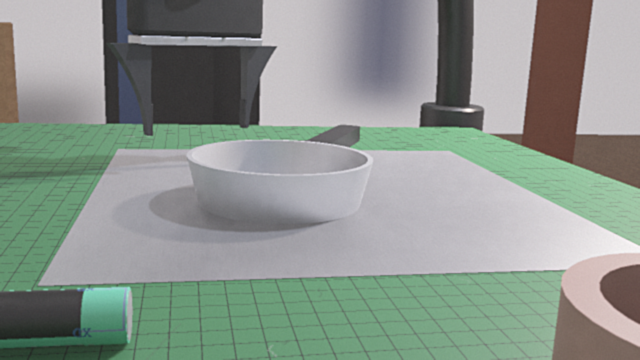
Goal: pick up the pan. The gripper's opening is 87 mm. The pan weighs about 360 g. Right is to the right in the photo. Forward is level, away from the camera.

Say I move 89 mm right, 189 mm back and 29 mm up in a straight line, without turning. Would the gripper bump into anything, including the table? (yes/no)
no
